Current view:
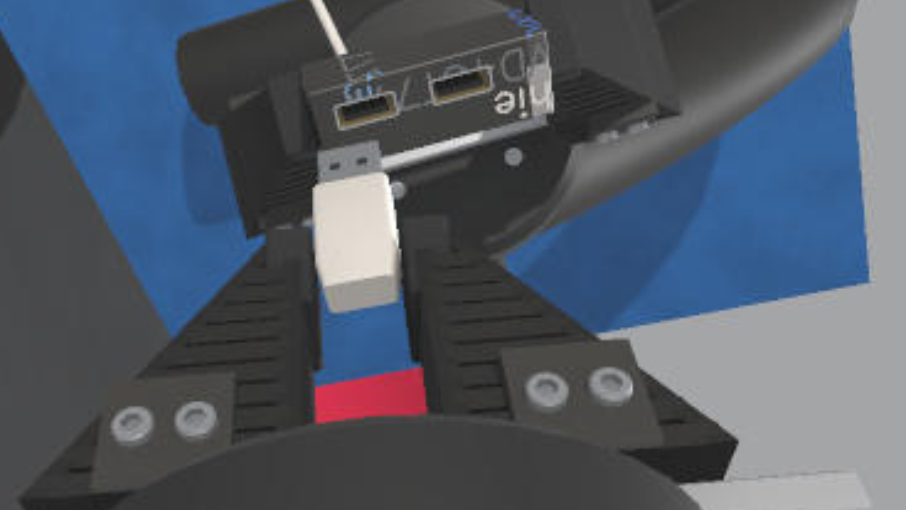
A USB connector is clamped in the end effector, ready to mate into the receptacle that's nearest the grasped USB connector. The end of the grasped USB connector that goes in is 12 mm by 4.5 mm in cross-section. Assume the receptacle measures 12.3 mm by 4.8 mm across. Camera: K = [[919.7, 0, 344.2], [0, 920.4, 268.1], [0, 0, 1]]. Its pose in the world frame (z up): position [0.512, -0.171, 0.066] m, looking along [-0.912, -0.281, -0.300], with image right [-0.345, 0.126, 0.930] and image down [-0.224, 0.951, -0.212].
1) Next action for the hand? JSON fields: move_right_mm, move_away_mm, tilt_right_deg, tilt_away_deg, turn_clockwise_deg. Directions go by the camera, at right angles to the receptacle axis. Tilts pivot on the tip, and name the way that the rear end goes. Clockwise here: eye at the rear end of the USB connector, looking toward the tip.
{"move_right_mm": 6.4, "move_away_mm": -0.9, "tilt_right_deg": 9, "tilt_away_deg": -11, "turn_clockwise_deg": 1}
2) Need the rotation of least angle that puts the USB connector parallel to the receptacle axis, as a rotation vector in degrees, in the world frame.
[9, -4, -10]
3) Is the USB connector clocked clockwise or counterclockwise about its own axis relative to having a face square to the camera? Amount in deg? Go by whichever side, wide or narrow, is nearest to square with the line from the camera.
counterclockwise, 8 degrees
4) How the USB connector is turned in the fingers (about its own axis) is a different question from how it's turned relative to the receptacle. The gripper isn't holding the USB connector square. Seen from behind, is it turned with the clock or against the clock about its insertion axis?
It's turned against the clock.
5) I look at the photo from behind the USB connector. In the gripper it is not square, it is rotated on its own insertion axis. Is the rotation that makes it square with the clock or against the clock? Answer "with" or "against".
with
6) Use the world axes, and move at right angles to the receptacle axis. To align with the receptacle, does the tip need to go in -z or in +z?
+z
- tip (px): (349, 154)
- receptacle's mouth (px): (366, 110)
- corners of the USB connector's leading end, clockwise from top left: (317, 151), (376, 139), (381, 157), (322, 168)
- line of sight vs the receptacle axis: 24 degrees
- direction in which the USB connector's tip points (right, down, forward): [-0.05, -0.71, 0.70]
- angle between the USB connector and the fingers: 0 degrees
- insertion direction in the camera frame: [-0.14, -0.52, 0.84]
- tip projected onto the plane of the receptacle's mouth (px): (339, 125)
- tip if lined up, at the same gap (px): (378, 138)
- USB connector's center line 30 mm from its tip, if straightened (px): (374, 227)
